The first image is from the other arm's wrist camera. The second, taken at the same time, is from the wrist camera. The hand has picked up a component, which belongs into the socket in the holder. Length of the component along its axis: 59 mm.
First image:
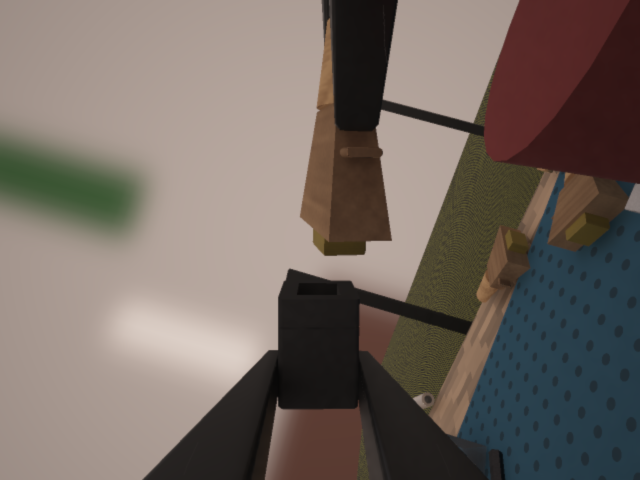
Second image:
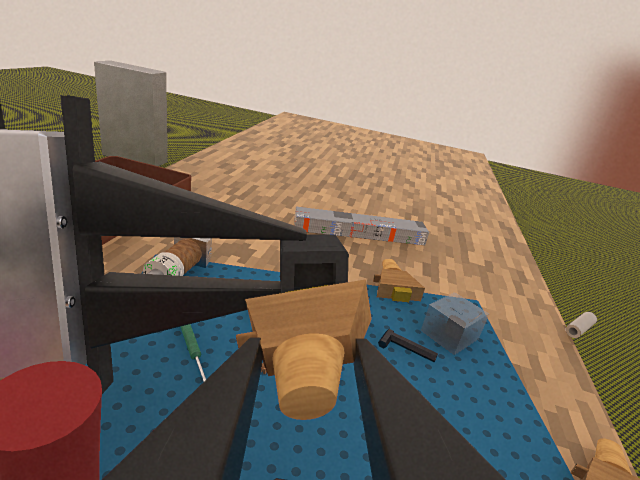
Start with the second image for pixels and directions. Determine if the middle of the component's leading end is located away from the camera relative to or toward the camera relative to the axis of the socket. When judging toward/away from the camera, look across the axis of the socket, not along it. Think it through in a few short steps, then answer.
The second image: leading end at (309, 302), socket at (315, 277)
The first image: leading end at (337, 249), socket at (318, 288)
Let g be the gap along the axis, d the offset away from the second image's camera, and s the offset to the right in the second image
s ≈ -4.7 mm
In the second image it looks 7.7 mm out along the axis: 0.33 g + 0.94 d + 0.04 s = 7.7
In the first image it looks 11.0 mm out along the axis: 0.98 g + 0.06 d + 0.2 s = 11.0
Solving: g = 11.9 mm, d = 4.2 mm
=> Away

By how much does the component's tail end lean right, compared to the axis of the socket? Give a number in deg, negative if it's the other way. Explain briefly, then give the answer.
Leading end at (309, 302)
50 mm back along its center line: (308, 379)
If it were straight, that would be at (327, 377)
The difference has a component of 19.1 px left
At about 4.03 px/mm, that's 19.1 / 4.03 = 4.7 mm
Its tail end leans asin(4.7 / 50) = 5° that way, so its leading end points right
=> -5

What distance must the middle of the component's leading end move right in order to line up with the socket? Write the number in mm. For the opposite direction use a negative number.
4.7

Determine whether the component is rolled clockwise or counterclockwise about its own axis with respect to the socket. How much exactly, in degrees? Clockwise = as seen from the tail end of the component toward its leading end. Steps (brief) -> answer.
Across its leading end, its midline runs from (288, 305) to (329, 298)
Matched to the socket, that would run from (288, 302) to (329, 302)
So it's rolled about 11° counterclockwise
=> 11° counterclockwise

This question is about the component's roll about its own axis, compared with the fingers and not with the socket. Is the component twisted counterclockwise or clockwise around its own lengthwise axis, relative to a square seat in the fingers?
Counterclockwise
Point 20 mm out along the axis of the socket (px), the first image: (318, 220)
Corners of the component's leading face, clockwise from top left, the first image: (313, 244), (348, 243), (364, 255), (324, 256)
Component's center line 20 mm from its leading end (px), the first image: (339, 177)
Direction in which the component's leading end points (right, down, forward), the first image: [-0.02, 0.98, 0.19]
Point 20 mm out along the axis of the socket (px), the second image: (321, 296)
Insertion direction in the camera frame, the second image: [-0.12, -0.23, 0.97]
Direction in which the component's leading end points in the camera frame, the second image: [-0.02, -0.24, 0.97]
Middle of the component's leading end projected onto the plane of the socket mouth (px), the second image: (306, 290)
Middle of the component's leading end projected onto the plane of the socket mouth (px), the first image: (337, 291)
